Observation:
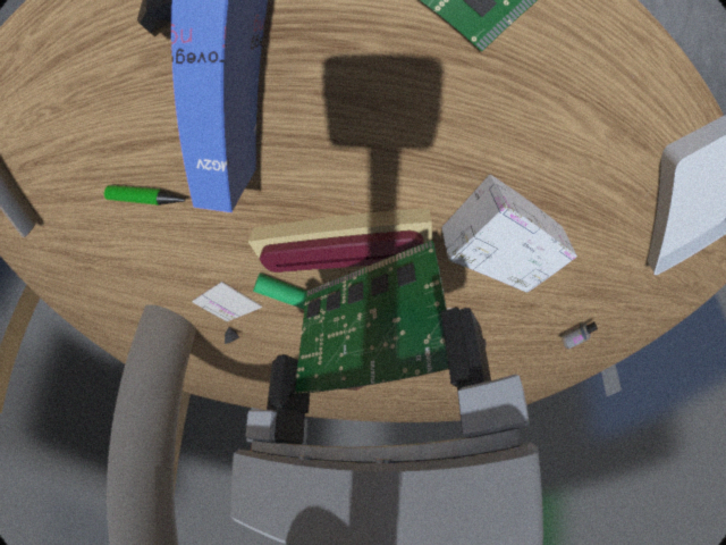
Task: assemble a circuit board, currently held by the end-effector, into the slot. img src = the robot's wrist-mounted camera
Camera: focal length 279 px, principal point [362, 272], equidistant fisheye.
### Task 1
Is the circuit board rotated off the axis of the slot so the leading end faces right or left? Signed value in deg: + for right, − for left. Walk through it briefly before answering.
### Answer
Leading end at [363, 269]
50 mm back along its center line: [363, 360]
If it were straight, that would be at [358, 360]
The difference has a component of 4.5 px right
At about 2.31 px/mm, that's 4.5 / 2.31 = 1.9 mm
Its rear end leans asin(1.9 / 50) = 2° that way, so its leading end points left
Answer: -2
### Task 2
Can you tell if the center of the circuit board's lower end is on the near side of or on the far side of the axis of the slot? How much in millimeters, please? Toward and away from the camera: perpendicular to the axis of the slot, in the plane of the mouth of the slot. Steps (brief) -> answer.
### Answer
Leading end at [363, 269], slot at [340, 260]
Gap along the axis ≈ 9.1 mm
Pushed straight in, it lands at [363, 255]
Its miss has a component of 6.5 px to the near side
Scale that way ≈ 1.15 px/mm
Offset = 6.5 / 1.15 = 5.7 mm
Answer: Near side, 5.7 mm
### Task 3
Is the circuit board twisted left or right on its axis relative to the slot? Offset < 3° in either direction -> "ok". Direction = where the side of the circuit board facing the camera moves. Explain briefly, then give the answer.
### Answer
Across its leading end, its midline runs from [309, 290] to [429, 242]
Matched to the slot, that would run from [295, 276] to [434, 261]
So it's rolled about 23° left
Answer: Left
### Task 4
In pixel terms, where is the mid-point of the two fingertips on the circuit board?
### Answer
[362, 345]
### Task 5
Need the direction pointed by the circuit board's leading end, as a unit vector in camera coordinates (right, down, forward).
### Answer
[0.00, -0.80, 0.61]
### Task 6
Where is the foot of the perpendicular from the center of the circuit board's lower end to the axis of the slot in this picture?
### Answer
[339, 273]
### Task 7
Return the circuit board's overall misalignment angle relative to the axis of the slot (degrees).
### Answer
2°
